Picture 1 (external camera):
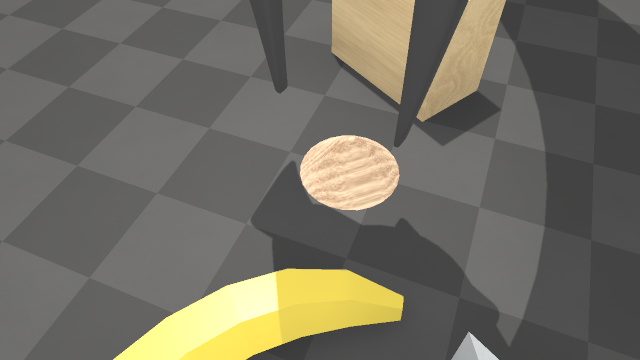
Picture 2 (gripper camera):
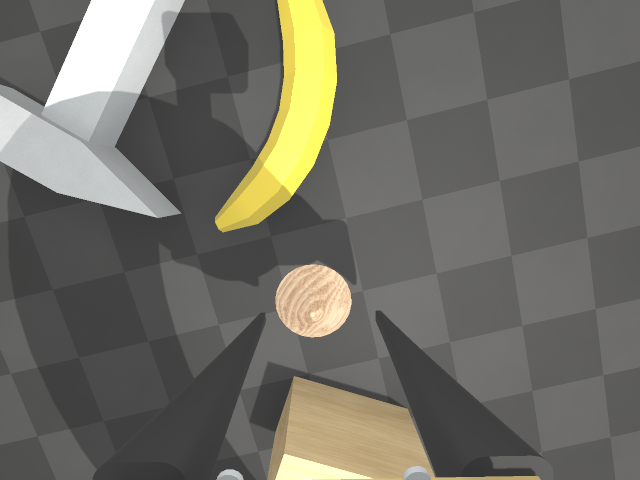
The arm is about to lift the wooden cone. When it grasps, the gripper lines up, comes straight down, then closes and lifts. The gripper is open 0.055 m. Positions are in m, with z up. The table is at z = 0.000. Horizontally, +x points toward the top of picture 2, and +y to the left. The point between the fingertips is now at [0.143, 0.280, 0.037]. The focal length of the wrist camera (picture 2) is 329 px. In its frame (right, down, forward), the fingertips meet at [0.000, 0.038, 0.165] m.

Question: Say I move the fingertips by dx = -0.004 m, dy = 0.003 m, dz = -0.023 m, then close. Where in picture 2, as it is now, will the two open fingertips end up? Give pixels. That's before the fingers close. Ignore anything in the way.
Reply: [266, 308] and [362, 306]

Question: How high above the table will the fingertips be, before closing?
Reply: 0.013 m

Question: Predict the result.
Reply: It slips out of the fingers as they lift.
